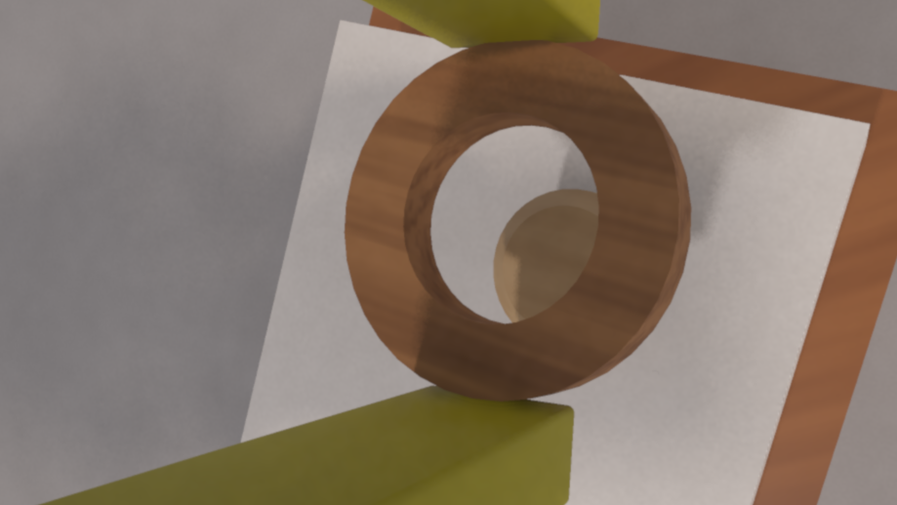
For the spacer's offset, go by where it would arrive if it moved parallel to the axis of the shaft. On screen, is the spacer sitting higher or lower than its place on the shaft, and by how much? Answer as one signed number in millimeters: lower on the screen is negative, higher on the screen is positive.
+4.4 mm
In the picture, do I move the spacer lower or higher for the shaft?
Move it lower in the picture.
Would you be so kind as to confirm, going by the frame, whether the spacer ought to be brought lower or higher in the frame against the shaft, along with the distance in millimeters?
Lower, 4.4 mm
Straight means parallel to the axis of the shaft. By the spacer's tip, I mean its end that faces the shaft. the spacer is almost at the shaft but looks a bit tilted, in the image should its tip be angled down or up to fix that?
its tip should be angled up.
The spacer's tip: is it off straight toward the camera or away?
Toward, by 1.6°.
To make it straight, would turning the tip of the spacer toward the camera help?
No
